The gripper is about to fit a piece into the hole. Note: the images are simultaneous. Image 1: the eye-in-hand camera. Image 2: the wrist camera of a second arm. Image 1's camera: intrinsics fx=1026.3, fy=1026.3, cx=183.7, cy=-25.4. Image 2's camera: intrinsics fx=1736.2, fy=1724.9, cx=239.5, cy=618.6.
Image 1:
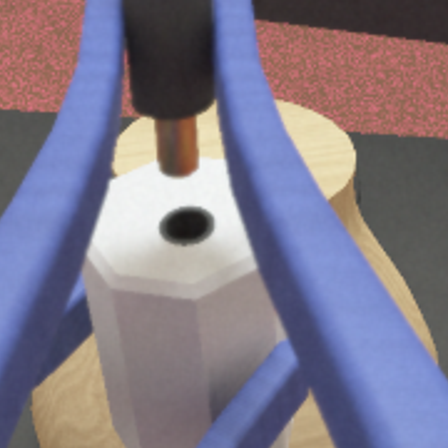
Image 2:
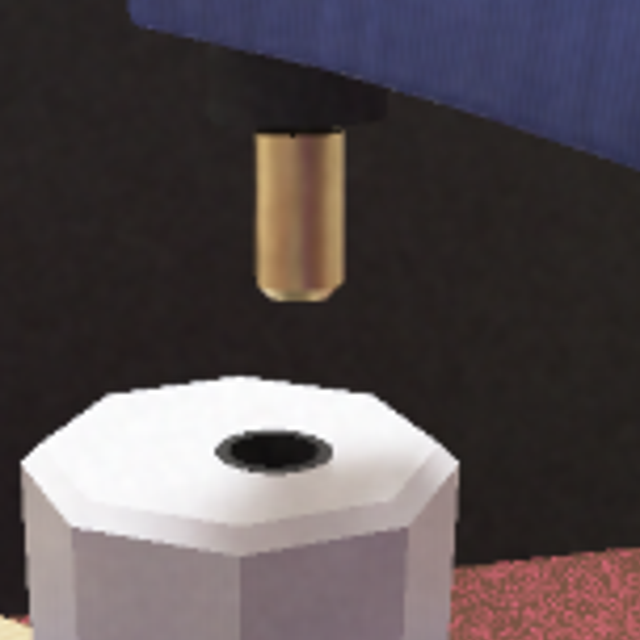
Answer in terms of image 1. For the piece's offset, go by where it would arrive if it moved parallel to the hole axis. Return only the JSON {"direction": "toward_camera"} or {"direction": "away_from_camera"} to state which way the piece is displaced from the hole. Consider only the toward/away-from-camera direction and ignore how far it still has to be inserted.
{"direction": "toward_camera"}
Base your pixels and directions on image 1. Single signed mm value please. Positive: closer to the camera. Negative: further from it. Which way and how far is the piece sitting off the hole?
2
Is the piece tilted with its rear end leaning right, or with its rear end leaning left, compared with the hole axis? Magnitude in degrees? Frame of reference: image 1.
right, 3 degrees
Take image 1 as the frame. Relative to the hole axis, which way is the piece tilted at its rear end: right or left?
right
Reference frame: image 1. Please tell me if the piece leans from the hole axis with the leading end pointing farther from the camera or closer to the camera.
closer
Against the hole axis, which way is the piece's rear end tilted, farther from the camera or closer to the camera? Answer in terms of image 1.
farther
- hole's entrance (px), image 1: [187, 225]
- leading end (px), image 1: [179, 171]
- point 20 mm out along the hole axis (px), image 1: [171, 107]
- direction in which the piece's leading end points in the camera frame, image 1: [0.06, 0.92, 0.40]
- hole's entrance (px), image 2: [273, 451]
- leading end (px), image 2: [299, 295]
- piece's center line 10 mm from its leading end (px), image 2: [298, 134]
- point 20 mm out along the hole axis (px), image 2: [276, 154]
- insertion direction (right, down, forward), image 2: [0.00, 0.89, 0.46]
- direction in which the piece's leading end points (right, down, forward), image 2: [0.02, 0.93, 0.38]
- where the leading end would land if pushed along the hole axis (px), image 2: [296, 461]
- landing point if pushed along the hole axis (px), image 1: [187, 236]
